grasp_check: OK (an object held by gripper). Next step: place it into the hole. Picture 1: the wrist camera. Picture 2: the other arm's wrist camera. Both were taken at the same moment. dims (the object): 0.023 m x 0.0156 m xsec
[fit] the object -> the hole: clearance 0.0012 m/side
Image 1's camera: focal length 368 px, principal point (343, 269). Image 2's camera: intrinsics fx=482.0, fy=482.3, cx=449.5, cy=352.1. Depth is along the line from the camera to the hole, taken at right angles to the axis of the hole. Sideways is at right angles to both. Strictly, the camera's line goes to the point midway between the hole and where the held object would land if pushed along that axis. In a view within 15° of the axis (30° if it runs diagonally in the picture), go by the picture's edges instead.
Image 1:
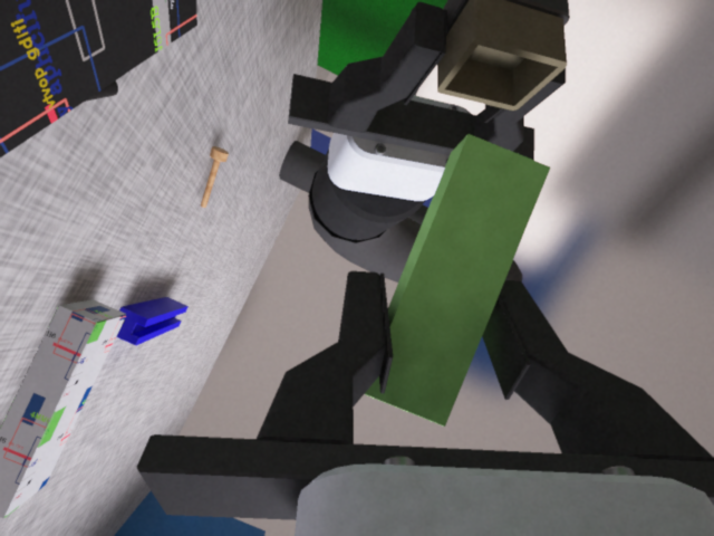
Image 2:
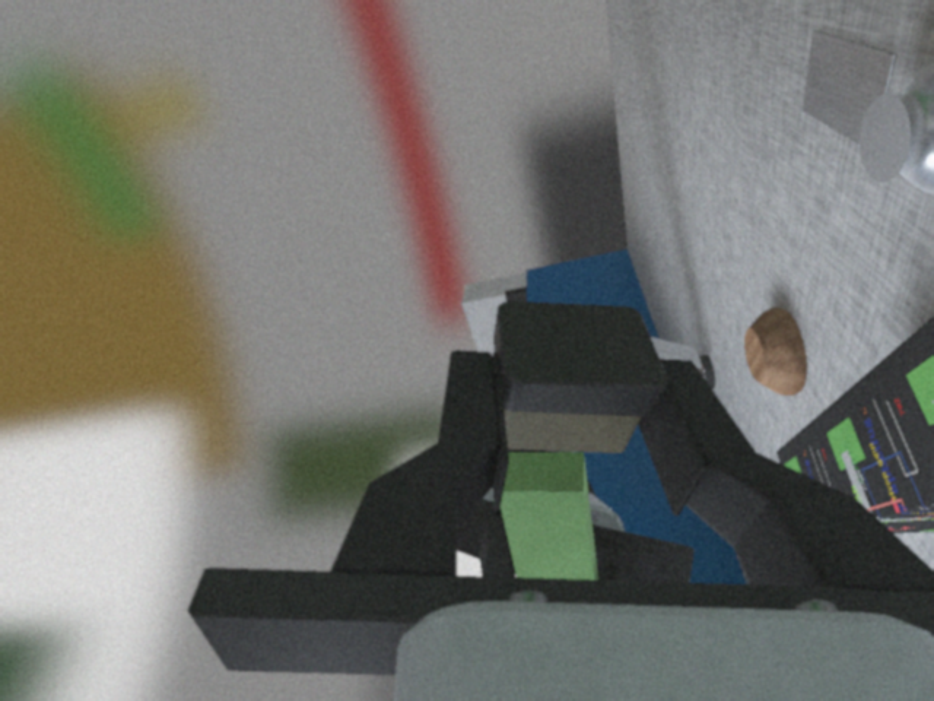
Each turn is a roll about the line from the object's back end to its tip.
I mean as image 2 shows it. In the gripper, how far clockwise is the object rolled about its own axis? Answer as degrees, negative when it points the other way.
2
